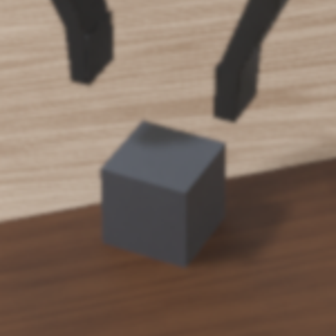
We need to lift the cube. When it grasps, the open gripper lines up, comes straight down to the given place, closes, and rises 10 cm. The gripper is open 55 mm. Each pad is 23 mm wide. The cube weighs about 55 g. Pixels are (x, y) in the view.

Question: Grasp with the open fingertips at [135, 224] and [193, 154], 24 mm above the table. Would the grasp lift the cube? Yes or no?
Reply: Yes
